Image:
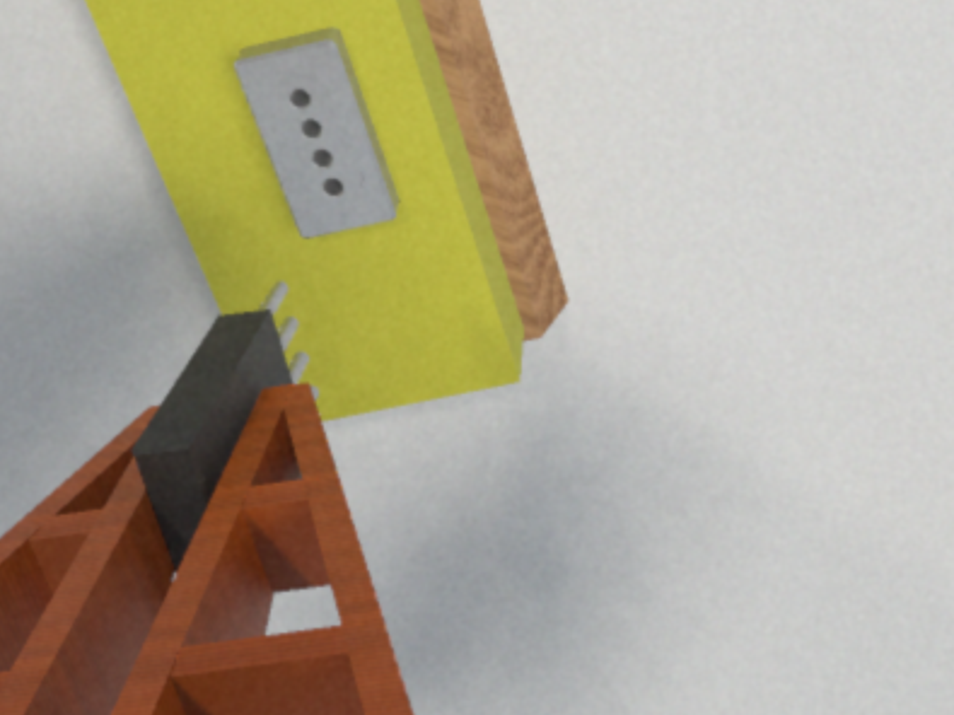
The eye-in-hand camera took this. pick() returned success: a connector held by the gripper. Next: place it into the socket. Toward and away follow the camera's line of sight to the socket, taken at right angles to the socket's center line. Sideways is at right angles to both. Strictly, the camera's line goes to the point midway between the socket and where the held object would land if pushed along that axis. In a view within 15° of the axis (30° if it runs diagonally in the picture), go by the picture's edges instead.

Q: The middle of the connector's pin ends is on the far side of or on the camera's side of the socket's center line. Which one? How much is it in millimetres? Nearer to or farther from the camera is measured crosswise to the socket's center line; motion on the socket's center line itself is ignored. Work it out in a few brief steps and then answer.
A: Tip at (296, 341), socket at (316, 144)
Gap along the axis ≈ 31.1 mm
Pushed straight in, it lands at (343, 175)
Its miss has a component of 21.8 px away from the camera
Scale that way ≈ 8.45 px/mm
Offset = 21.8 / 8.45 = 2.6 mm
Answer: far side, 2.6 mm
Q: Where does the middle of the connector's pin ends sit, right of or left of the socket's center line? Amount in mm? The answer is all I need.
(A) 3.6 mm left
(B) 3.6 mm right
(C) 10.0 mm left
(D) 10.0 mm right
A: B
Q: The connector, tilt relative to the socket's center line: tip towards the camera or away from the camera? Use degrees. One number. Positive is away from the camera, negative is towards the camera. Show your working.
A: If it were straight, the connector would be seen about 35° from end-on
It's seen about 33° from end-on
Its tail end leans 35 - 33 = 2° towards the camera, so its tip points away from the camera
Answer: 2
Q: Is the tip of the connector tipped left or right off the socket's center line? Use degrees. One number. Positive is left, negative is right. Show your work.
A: Tip at (296, 341)
20 mm back along its center line: (228, 467)
If it were straight, that would be at (254, 485)
The difference has a component of 30.7 px left
At about 13.26 px/mm, that's 30.7 / 13.26 = 2.3 mm
Its tail end leans asin(2.3 / 20) = 7° that way, so its tip points right
Answer: -7
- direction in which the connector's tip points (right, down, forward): [0.09, -0.45, 0.89]
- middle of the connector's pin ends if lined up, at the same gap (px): (263, 305)
